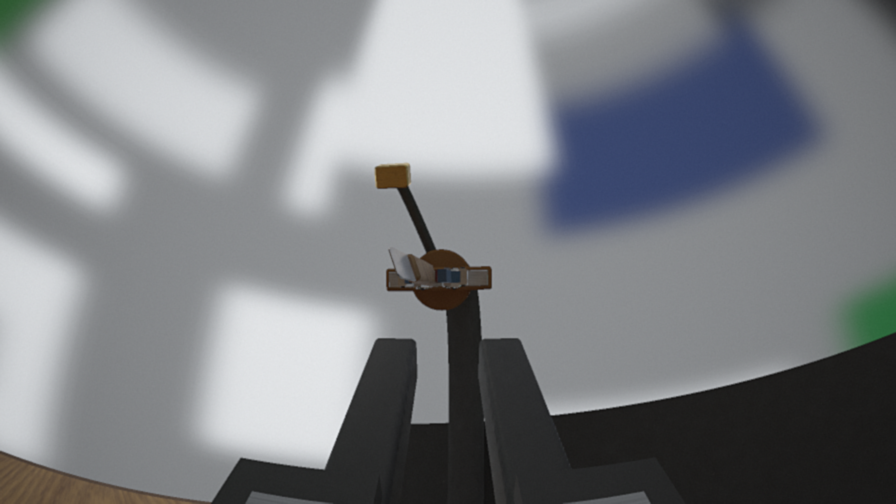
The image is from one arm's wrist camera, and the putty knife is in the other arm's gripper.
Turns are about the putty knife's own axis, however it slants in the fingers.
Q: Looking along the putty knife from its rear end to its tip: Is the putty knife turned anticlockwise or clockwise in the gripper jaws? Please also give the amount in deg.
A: Clockwise, 19°
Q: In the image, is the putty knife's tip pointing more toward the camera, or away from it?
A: Toward
